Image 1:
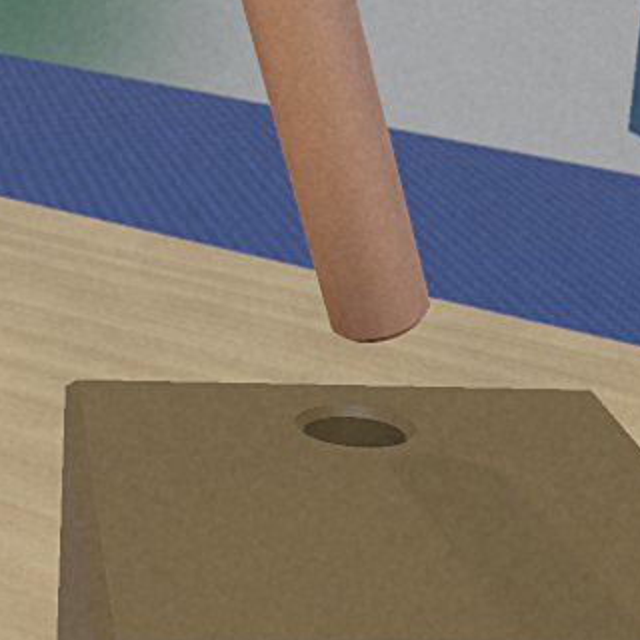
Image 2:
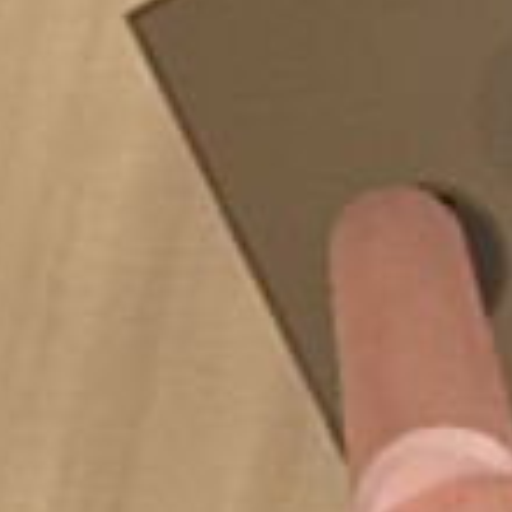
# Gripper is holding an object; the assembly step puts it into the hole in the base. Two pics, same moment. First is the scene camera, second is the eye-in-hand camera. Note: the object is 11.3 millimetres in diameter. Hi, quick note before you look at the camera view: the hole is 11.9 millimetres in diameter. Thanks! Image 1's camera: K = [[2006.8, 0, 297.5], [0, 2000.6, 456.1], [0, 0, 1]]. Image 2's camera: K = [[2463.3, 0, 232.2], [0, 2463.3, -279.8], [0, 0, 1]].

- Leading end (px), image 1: x=382, y=322
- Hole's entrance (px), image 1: x=355, y=425
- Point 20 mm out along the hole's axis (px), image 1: x=371, y=254
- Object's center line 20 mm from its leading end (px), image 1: x=340, y=159
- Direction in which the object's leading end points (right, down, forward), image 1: [0.24, 0.83, 0.51]
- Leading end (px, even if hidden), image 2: x=396, y=249
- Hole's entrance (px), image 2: x=430, y=263
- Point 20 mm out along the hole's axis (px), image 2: x=376, y=279
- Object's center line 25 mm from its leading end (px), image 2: x=415, y=352
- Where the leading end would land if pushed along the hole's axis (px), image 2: x=429, y=240
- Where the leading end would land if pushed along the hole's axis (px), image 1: x=372, y=428

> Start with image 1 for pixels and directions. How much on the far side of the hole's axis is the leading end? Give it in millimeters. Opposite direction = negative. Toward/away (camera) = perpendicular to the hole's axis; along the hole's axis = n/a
-0.5

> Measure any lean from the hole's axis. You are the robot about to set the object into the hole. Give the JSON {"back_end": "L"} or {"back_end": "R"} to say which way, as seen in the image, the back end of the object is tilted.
{"back_end": "L"}

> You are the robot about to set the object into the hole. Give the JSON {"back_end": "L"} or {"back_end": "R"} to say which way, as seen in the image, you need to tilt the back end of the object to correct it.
{"back_end": "R"}

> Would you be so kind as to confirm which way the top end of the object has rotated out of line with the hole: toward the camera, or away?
Toward

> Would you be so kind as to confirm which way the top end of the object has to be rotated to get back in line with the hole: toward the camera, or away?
Away
